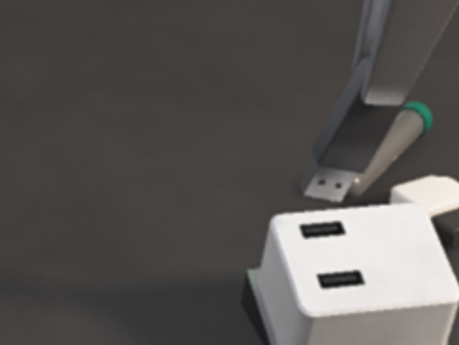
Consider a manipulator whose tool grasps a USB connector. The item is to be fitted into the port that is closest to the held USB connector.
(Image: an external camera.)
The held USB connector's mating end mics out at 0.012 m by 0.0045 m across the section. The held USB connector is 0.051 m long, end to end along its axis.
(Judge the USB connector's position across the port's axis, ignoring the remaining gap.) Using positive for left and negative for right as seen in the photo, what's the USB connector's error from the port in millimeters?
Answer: +3.0 mm
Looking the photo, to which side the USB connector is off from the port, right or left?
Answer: Left
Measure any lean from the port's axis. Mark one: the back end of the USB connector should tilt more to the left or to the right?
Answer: left
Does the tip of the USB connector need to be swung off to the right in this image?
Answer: Yes.
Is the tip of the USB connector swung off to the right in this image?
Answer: No.
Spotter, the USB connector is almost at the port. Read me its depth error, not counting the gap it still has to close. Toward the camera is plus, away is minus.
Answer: +1.1 mm
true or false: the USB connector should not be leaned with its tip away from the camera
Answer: false
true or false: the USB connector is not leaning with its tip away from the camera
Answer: true
